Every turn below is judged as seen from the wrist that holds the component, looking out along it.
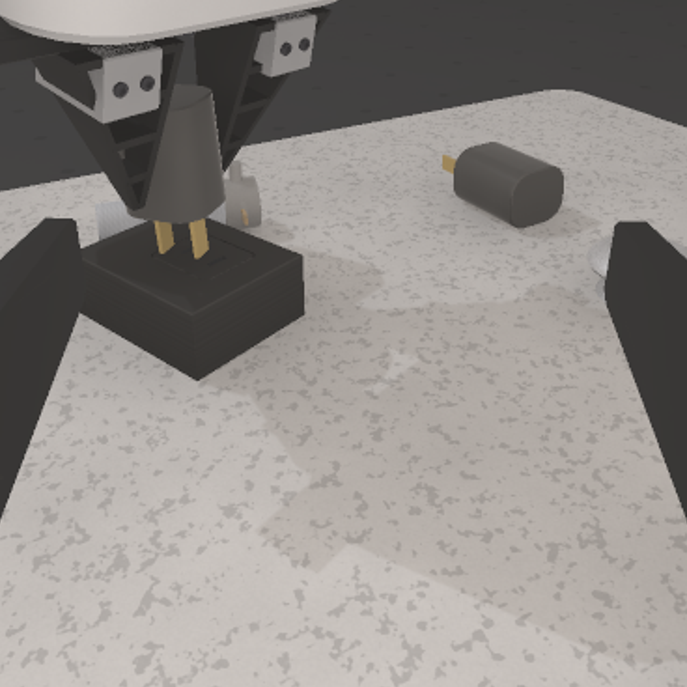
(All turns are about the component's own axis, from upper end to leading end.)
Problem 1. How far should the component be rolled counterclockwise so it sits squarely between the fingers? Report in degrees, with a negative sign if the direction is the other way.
-18
